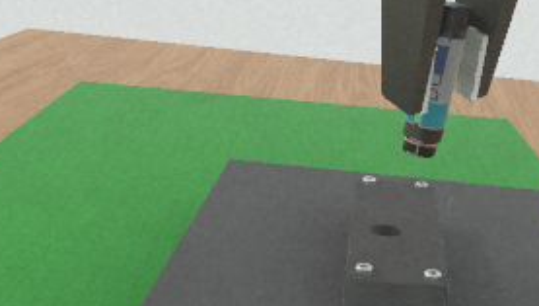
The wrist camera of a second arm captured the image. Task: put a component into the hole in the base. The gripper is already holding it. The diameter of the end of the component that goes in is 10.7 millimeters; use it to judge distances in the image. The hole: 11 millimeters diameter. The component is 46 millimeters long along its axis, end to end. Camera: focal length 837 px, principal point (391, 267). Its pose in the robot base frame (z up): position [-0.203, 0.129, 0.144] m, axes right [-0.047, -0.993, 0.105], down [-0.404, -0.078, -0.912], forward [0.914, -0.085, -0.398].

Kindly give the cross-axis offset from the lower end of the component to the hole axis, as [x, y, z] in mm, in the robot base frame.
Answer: [6.4, 7.3, 0.0]
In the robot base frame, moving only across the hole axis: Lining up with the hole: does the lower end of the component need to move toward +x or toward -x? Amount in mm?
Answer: +x, 6.4 mm
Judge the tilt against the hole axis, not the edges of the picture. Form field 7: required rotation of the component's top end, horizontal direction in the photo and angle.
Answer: Left, 6°
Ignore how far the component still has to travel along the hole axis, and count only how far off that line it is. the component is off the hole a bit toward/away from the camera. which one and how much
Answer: toward, 5.7 mm
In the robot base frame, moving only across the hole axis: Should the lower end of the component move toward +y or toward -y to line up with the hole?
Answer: +y
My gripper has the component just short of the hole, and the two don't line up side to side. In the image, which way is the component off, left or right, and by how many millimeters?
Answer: Right, 7.9 mm
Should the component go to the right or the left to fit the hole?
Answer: It should go to the left.
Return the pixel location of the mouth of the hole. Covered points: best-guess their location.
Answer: (385, 229)
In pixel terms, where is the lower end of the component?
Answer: (418, 152)
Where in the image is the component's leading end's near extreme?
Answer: (418, 156)
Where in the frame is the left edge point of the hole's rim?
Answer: (369, 227)
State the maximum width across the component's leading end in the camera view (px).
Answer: 32 px
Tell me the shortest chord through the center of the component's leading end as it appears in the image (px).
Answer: 8 px
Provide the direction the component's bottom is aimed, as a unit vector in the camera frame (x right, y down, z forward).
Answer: [-0.20, 0.90, 0.38]
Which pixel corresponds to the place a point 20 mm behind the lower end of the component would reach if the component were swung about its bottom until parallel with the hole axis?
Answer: (426, 89)
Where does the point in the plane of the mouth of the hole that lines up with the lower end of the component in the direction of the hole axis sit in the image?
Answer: (407, 238)
